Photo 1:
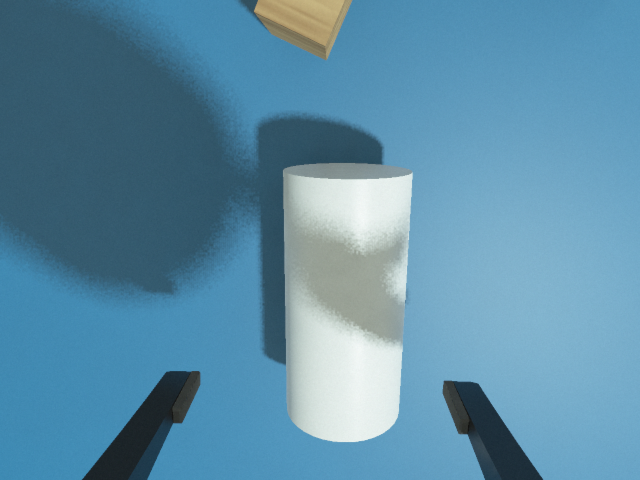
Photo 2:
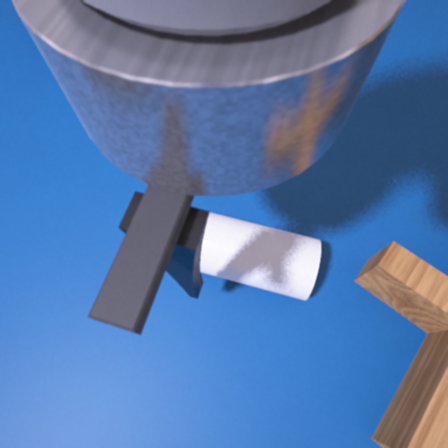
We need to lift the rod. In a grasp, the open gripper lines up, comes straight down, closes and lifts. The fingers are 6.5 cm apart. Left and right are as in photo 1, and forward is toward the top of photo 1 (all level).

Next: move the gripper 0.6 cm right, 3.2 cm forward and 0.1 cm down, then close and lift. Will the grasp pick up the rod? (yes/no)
no

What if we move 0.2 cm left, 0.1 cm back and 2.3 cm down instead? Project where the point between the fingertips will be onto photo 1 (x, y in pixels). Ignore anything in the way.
(316, 343)

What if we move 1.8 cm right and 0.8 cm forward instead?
(390, 356)

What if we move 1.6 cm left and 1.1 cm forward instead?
(260, 345)

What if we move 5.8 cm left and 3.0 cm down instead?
(148, 328)

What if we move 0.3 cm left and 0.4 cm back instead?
(310, 394)
